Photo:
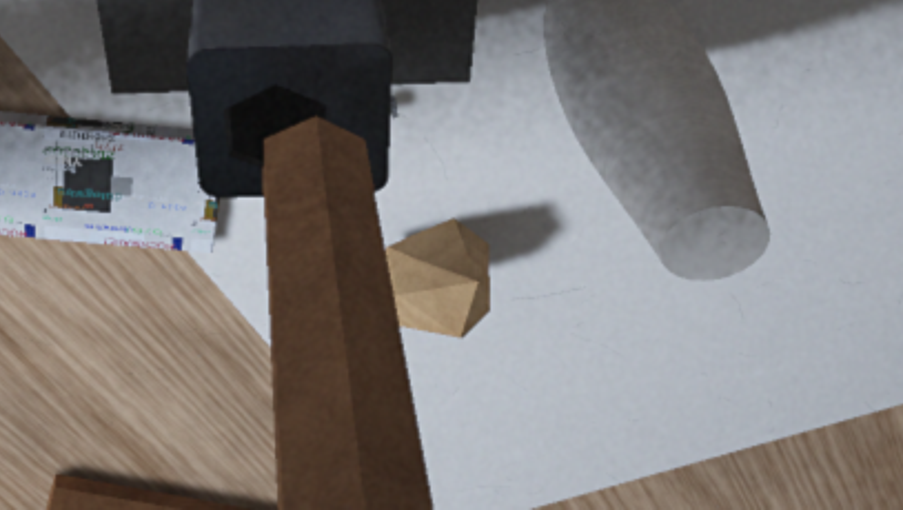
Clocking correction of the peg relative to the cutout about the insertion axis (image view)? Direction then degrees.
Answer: CCW 4 deg
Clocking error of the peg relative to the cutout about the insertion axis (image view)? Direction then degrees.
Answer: CW 4 deg
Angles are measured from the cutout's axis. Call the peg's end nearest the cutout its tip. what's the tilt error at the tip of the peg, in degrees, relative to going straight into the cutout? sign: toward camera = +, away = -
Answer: -2°
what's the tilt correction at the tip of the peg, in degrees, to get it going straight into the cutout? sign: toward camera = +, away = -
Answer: +2°
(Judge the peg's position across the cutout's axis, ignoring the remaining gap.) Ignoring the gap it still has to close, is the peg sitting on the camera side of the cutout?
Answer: Yes
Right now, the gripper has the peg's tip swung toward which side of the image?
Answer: Left
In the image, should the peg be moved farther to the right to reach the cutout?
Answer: No
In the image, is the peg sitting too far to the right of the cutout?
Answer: Yes
